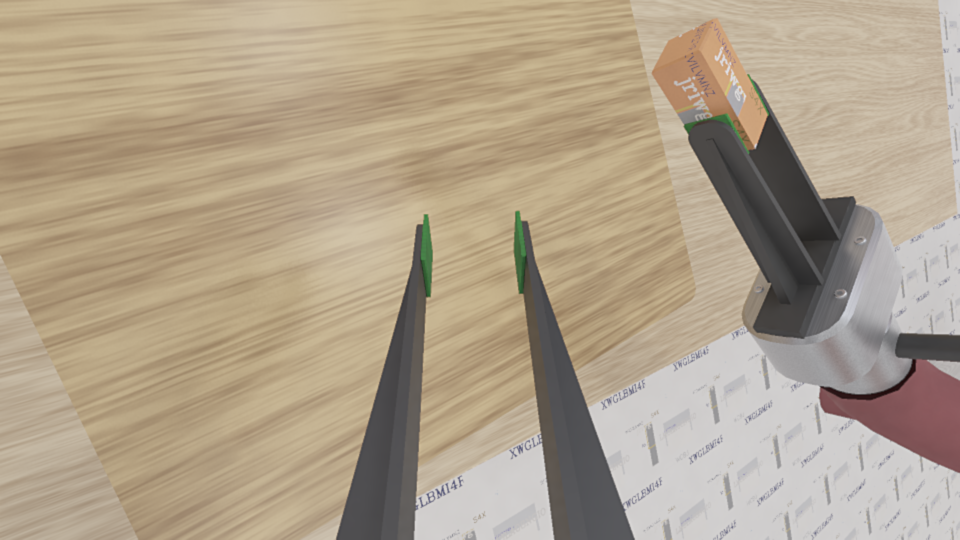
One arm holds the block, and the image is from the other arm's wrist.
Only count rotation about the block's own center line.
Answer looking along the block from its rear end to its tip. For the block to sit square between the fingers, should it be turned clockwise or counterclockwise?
counterclockwise
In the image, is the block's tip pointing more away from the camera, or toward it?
toward
